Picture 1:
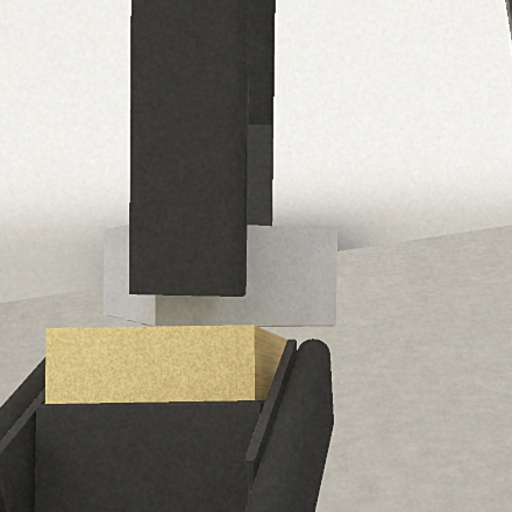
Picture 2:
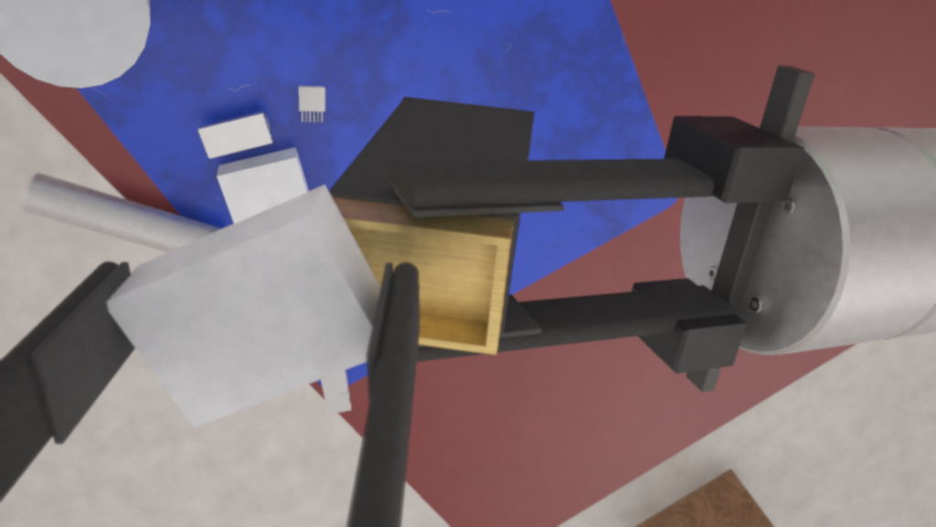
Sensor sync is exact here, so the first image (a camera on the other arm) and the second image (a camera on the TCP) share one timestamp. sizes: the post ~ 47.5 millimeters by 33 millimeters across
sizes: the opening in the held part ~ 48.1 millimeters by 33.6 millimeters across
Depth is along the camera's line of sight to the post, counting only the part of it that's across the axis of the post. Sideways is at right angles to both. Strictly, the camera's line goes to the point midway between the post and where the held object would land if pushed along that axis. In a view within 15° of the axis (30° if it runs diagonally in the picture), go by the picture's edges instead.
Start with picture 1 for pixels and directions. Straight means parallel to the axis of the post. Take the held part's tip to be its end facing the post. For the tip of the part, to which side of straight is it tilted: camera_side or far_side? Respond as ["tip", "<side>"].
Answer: ["tip", "far_side"]
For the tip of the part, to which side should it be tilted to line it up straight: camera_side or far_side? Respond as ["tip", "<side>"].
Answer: ["tip", "camera_side"]
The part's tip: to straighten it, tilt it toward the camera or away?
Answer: Toward, by 8°.
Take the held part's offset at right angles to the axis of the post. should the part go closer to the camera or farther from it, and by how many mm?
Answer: closer to the camera, 34 mm
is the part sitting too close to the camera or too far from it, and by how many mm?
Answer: too far from the camera, 34 mm
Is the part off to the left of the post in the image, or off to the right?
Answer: It's off to the right.
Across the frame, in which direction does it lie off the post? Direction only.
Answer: right
